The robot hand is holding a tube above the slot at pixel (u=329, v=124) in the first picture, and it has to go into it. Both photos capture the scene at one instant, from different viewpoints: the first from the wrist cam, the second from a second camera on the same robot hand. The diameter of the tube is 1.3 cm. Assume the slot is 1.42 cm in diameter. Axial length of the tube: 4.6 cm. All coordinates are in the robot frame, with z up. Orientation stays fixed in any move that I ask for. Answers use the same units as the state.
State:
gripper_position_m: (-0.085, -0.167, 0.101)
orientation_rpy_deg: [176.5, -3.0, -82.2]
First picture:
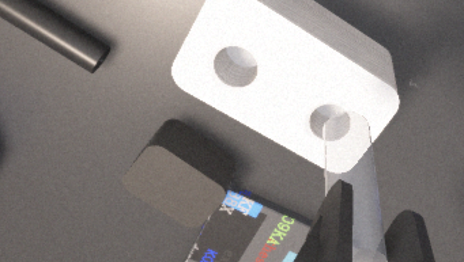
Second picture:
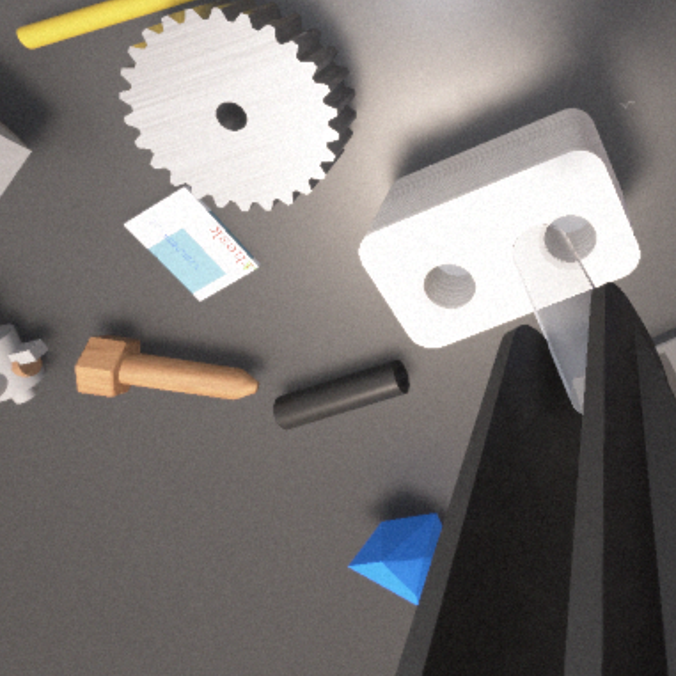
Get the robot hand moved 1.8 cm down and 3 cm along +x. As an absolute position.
(-0.055, -0.167, 0.083)
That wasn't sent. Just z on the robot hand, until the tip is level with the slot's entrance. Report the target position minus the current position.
(0.000, 0.000, -0.029)
